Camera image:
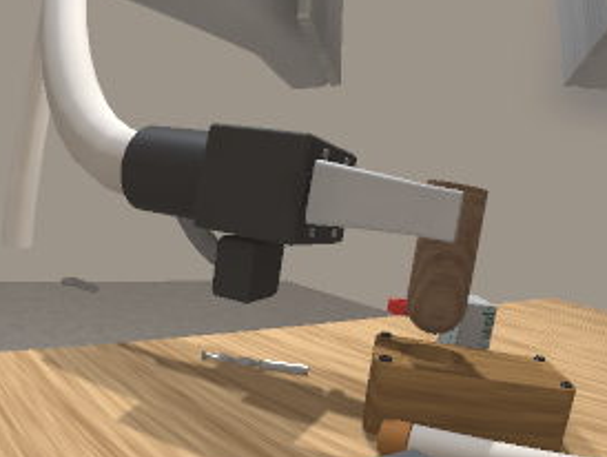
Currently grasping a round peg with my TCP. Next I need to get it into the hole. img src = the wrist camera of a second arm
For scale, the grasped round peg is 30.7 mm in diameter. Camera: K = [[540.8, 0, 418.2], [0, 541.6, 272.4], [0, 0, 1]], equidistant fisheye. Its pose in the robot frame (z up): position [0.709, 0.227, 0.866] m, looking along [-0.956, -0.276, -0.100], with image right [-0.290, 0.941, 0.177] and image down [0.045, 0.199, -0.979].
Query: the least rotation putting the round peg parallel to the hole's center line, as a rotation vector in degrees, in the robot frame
[0, 0, 0]
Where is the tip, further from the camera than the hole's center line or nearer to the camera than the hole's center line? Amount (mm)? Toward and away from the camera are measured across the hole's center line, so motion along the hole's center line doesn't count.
Hard to tell from this view: somewhere between 12.0 mm nearer and 8.0 mm further. I'd look again from closer, or from another side.
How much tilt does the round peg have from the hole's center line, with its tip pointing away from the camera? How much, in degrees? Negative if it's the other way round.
0
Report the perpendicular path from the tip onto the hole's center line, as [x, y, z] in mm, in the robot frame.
[-0.3, 1.9, 0.0]
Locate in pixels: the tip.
[431, 332]
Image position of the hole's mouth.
[431, 352]
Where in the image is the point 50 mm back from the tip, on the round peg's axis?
[448, 235]
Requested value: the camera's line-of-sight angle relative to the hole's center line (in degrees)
76 degrees
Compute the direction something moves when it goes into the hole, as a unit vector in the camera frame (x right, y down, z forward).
[-0.18, 0.98, 0.10]
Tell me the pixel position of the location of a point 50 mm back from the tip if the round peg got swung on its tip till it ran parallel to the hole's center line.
[449, 235]
